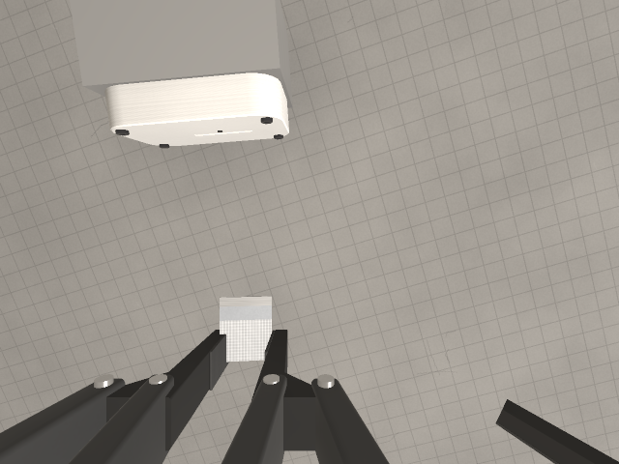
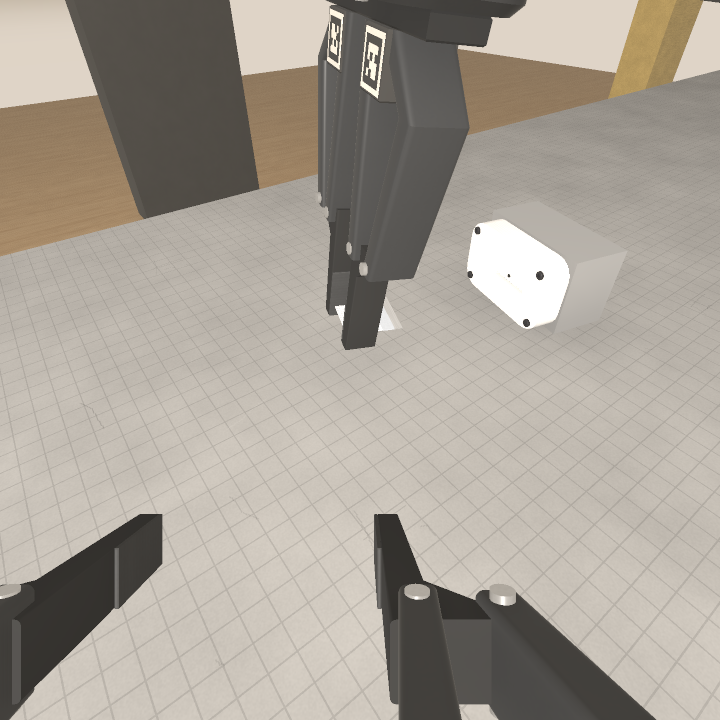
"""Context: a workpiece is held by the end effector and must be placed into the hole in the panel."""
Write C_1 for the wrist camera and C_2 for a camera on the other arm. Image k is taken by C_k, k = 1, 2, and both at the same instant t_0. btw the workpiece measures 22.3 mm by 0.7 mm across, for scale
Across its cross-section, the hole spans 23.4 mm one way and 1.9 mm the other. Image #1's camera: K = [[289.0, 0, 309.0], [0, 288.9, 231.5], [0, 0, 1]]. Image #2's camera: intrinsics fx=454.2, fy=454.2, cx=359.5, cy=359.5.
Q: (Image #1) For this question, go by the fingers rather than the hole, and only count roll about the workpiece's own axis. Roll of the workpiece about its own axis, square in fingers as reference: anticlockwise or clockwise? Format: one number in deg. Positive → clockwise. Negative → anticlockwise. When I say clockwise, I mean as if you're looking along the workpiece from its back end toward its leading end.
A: 6
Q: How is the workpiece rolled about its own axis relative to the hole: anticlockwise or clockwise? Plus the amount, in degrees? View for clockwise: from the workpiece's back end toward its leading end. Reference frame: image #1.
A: Clockwise, 9°
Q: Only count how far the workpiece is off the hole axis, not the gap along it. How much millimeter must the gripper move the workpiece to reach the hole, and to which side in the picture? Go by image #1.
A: 2.6 mm to the left
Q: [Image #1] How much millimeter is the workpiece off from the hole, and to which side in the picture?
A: 2.6 mm to the right
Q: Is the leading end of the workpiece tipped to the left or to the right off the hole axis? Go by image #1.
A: Right
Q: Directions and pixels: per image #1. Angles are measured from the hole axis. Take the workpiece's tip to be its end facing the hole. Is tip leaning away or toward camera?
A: away
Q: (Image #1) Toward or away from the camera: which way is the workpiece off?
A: Toward the camera
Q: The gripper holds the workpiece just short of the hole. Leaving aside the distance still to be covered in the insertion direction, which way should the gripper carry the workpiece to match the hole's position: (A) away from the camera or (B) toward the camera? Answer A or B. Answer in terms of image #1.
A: A
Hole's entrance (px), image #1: (223, 133)
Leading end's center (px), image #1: (245, 296)
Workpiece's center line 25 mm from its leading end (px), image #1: (245, 354)
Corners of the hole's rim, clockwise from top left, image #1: (194, 134), (250, 130), (251, 131), (196, 135)
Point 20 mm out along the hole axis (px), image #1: (228, 182)
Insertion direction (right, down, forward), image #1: [-0.07, -0.99, -0.12]
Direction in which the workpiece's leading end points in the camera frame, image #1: [0.00, -1.00, 0.00]
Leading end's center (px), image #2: (394, 312)
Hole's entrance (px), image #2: (507, 282)
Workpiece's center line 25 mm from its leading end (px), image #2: (345, 317)
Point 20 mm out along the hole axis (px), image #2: (476, 290)
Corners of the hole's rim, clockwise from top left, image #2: (495, 270), (521, 291), (520, 294), (494, 273)
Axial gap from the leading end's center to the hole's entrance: 69.6 mm
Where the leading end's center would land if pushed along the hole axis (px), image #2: (512, 281)
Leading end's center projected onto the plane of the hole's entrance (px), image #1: (229, 131)
